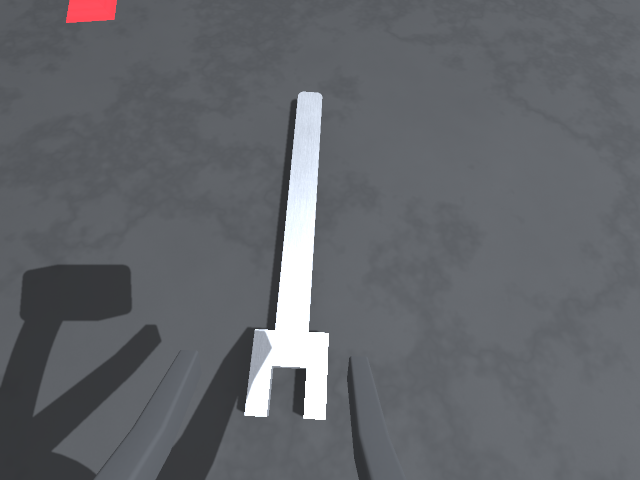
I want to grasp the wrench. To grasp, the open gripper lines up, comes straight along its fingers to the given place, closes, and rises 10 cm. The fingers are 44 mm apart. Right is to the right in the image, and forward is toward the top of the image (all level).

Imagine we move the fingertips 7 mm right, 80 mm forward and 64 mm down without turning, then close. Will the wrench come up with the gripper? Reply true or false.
true

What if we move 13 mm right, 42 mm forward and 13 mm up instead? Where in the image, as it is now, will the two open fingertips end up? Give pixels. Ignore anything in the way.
(250, 217) and (389, 223)

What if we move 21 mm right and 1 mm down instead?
(270, 363) and (415, 368)
